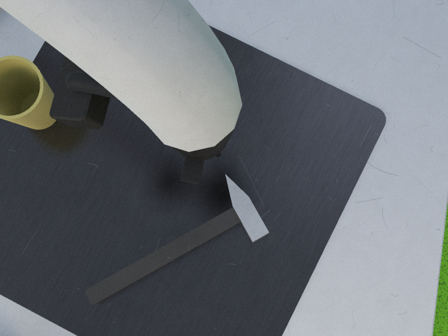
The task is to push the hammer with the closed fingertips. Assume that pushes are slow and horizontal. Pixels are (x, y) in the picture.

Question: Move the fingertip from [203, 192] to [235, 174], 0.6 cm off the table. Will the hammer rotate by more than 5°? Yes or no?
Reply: Yes
